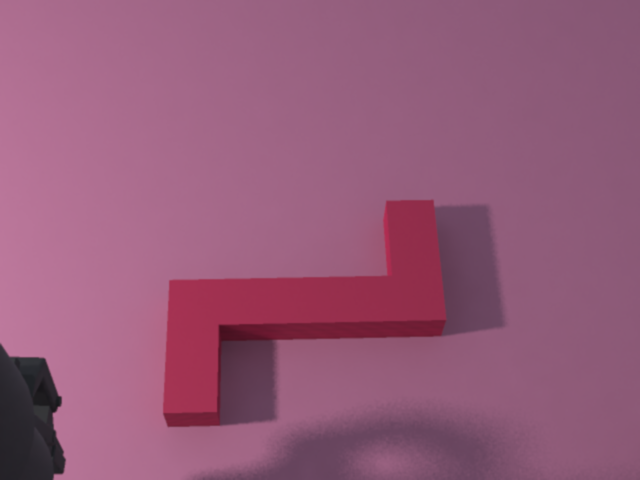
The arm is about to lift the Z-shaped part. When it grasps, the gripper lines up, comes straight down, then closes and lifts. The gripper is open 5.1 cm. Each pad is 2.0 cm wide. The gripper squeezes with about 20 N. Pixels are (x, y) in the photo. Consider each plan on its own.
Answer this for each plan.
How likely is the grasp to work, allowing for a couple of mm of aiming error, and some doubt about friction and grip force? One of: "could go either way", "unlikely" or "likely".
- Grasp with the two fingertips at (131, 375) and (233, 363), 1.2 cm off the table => likely
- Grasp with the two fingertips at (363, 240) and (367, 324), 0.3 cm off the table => unlikely
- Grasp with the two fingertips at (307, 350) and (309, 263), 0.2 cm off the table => likely
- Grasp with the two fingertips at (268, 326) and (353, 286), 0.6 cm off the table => unlikely
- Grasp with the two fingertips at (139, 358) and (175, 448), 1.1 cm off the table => unlikely
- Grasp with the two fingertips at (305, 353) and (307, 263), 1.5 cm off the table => likely
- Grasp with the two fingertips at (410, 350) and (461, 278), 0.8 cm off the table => unlikely
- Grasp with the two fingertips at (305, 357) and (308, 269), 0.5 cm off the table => likely
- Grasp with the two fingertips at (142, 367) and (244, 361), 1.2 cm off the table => likely
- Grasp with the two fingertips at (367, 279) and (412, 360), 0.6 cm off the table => could go either way
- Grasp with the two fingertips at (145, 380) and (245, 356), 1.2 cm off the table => likely
